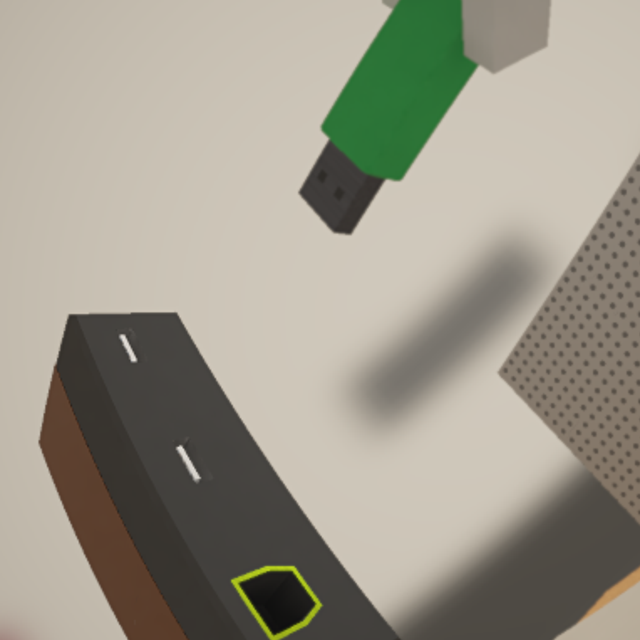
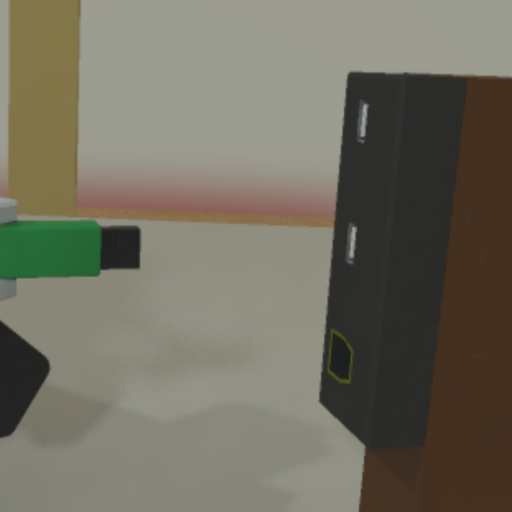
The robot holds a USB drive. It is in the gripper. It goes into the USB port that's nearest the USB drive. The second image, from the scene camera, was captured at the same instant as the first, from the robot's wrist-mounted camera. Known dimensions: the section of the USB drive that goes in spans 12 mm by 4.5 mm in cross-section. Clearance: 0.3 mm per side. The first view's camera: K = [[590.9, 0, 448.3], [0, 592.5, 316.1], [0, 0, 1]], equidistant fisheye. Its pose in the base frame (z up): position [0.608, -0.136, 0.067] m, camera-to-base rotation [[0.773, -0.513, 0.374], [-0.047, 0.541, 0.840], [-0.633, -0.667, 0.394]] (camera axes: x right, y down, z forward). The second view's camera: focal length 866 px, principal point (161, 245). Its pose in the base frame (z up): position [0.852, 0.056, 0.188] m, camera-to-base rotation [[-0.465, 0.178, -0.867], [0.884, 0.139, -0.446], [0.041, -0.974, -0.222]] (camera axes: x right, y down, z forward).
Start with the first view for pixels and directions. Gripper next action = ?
It's lined up and straight, so push it straight in.
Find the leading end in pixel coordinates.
(323, 214)
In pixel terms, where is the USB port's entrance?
(192, 459)
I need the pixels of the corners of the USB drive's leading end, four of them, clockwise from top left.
(296, 193), (315, 196), (351, 236), (332, 234)
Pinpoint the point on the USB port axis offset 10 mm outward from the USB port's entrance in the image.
(206, 432)
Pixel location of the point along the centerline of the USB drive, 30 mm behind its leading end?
(418, 62)
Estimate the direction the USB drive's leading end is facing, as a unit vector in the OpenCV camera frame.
[-0.55, 0.74, 0.38]
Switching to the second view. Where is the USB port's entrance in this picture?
(351, 243)
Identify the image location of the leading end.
(138, 247)
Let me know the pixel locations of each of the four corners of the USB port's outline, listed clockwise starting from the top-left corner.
(349, 221), (356, 224), (352, 265), (345, 260)
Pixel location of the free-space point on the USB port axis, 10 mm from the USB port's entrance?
(321, 243)
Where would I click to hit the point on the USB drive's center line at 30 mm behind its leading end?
(35, 249)
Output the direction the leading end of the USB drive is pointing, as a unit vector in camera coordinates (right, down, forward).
[0.97, -0.02, 0.24]
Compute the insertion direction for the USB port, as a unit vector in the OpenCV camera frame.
[0.97, -0.02, 0.25]
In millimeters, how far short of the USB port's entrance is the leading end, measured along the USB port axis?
67 mm
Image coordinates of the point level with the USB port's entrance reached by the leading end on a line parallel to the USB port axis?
(350, 243)
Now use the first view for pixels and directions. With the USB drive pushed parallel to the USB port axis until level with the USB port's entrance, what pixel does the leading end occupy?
(192, 460)
